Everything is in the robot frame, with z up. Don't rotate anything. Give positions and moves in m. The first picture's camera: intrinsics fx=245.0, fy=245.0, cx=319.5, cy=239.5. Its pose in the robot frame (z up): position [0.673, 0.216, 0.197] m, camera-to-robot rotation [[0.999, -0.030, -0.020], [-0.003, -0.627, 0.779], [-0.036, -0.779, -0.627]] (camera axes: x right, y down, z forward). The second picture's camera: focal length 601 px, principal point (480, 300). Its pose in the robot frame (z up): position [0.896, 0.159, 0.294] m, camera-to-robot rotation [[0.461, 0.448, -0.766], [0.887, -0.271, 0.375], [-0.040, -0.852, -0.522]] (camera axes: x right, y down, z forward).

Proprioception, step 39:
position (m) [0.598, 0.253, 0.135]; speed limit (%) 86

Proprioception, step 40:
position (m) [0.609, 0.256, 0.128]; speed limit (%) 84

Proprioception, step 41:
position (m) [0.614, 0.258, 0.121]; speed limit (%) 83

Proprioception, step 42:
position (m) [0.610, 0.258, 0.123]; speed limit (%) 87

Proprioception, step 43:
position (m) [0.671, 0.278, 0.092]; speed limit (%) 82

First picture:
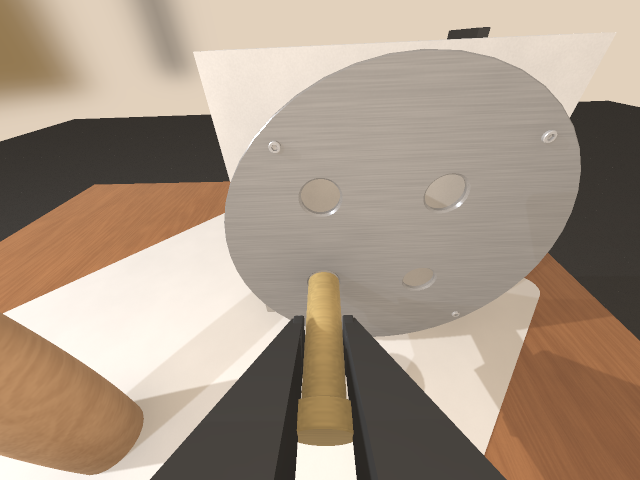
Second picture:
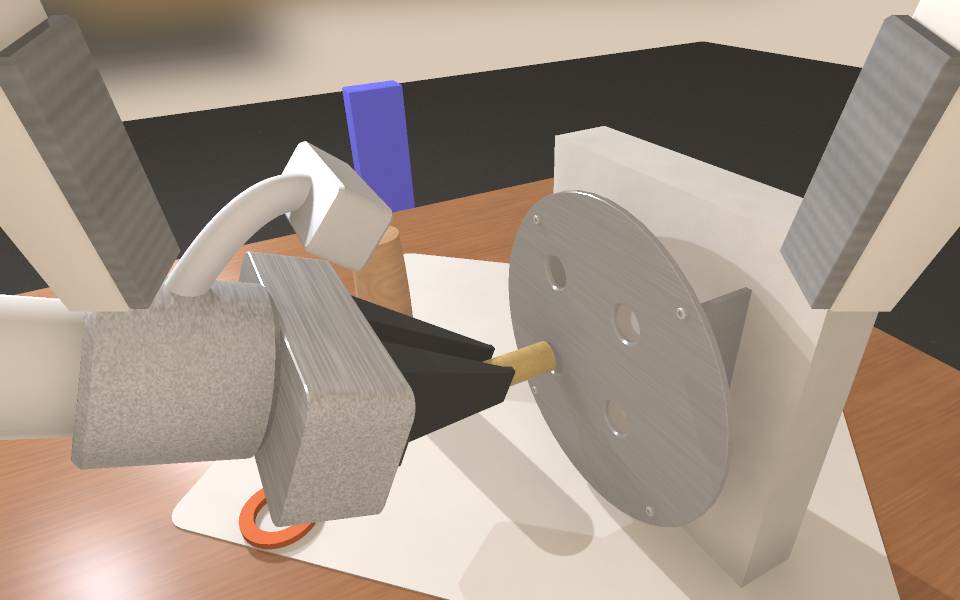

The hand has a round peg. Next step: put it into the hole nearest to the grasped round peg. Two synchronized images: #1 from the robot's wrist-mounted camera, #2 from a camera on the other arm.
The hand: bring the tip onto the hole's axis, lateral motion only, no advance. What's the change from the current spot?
[0.000, 0.000, -0.004]
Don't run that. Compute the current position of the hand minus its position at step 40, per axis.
[0.062, 0.022, -0.036]
